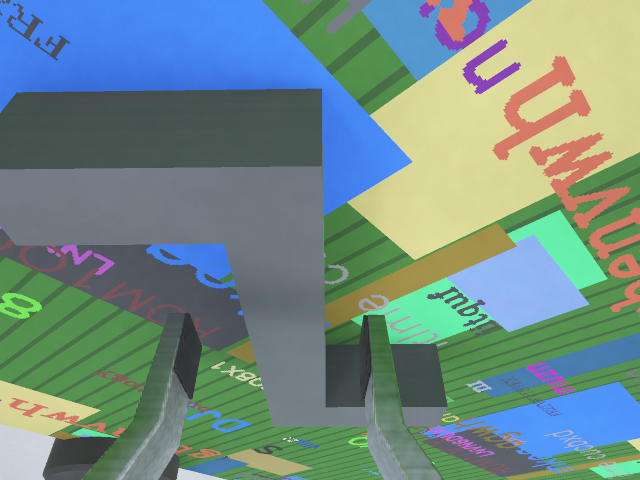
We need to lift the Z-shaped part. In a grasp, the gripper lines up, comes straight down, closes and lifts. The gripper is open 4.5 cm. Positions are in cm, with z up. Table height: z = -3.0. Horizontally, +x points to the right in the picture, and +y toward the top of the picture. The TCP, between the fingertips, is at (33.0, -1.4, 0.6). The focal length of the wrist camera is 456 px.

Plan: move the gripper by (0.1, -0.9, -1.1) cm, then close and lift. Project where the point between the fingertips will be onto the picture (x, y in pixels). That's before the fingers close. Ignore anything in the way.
(284, 314)

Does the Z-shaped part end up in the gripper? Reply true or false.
true
